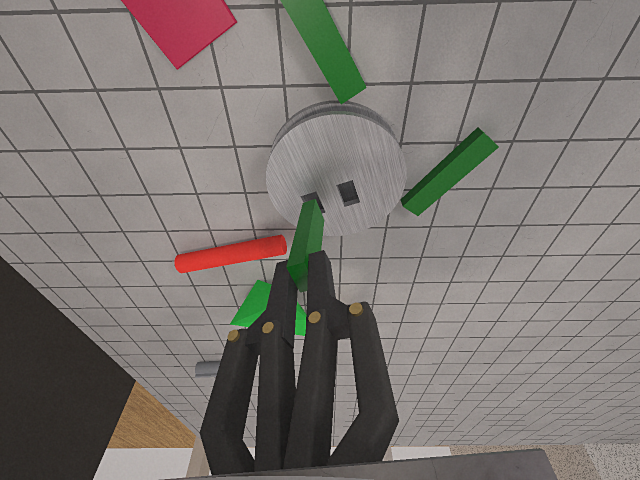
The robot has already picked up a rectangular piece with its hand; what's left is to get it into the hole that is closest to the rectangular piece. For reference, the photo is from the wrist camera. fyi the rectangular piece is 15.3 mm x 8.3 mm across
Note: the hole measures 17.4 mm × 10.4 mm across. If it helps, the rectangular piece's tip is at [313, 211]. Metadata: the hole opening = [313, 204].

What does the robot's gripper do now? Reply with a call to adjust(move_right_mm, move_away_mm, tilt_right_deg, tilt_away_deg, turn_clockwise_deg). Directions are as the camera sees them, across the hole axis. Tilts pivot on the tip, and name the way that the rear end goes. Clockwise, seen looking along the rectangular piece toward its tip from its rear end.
adjust(-0.4, 0.4, 4, 11, 1)
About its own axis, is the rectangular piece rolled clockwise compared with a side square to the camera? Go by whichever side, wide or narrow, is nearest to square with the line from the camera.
No
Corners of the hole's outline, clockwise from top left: [300, 196], [316, 191], [325, 212], [310, 216]
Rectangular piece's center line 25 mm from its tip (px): [310, 232]
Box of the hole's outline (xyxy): [300, 191, 325, 216]
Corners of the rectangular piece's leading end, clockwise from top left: [302, 202], [315, 198], [324, 219], [312, 223]
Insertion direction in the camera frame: [0.00, -0.69, 0.73]
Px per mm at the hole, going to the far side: 1.3
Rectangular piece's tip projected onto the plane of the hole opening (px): [313, 204]
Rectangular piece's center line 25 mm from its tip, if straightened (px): [313, 239]
